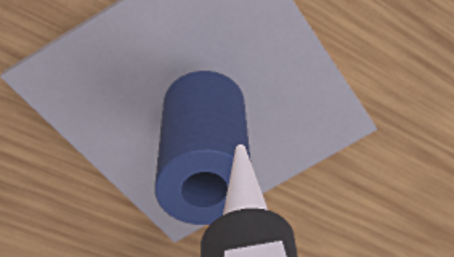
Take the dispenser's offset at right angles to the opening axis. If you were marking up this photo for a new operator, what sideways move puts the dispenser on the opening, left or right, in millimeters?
Left, 8.5 mm
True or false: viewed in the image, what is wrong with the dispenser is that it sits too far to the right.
True
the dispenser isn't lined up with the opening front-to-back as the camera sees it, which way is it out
forward, toward the camera
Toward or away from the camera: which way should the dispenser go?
Away from the camera
